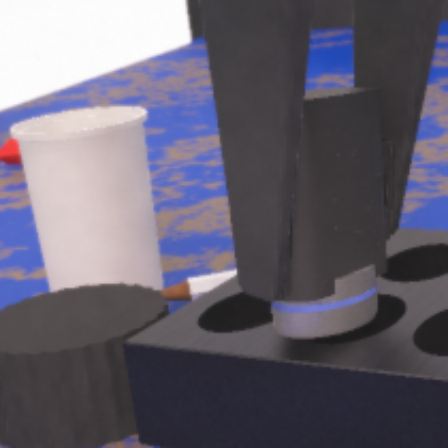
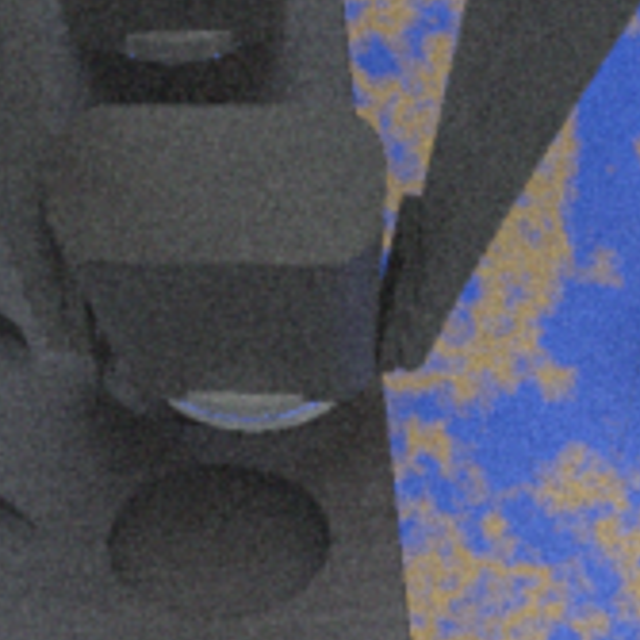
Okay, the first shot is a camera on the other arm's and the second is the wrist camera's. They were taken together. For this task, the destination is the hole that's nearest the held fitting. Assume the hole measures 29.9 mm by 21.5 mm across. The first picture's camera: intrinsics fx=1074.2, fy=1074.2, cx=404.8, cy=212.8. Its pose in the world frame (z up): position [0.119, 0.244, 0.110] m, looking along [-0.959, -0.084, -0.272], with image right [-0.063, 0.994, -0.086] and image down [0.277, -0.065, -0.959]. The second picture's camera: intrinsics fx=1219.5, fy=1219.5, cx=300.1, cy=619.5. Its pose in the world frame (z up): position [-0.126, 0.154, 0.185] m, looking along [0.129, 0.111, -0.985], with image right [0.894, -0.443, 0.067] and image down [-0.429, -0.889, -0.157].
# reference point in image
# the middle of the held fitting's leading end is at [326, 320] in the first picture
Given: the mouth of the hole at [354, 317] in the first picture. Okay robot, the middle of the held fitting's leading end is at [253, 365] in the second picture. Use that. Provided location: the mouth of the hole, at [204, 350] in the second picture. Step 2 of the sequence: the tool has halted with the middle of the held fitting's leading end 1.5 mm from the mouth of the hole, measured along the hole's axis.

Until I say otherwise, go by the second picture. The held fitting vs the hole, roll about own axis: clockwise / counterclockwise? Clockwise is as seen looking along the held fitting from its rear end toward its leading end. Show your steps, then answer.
Across its leading end, its midline runs from [158, 363] to [348, 367]
Matched to the hole, that would run from [158, 374] to [348, 356]
So it's rolled about 7° clockwise
So: Clockwise
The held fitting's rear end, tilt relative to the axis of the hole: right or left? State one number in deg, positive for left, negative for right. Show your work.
Leading end at [253, 365]
30 mm back along its center line: [233, 269]
If it were straight, that would be at [261, 268]
The difference has a component of 27.3 px left
At about 8.97 px/mm, that's 27.3 / 8.97 = 3.0 mm
Its rear end leans asin(3.0 / 30) = 6° that way, so its leading end points right
So: 6
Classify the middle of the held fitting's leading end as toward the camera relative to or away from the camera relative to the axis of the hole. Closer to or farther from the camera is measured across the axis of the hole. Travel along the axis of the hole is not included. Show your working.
The second picture: leading end at [253, 365], hole at [204, 350]
The first picture: leading end at [326, 320], hole at [354, 317]
Let g be the gap along the axis, d the offset away from the second picture's camera, and s the offset to the right in the second picture
s ≈ 6.7 mm
In the second picture it looks -2.1 mm out along the axis: 0.37 g + 0.93 d - 0.05 s = -2.1
In the first picture it looks -0.1 mm out along the axis: 0.93 g - 0.21 d - 0.29 s = -0.1
Solving: g = 1.4 mm, d = -2.5 mm
So: Toward
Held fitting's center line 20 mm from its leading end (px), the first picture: [321, 230]
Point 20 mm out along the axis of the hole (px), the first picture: [345, 230]
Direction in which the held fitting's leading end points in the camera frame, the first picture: [0.04, 0.98, 0.18]
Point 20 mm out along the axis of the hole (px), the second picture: [202, 288]
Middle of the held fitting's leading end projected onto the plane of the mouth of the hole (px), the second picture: [253, 369]
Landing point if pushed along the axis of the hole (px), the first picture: [327, 327]
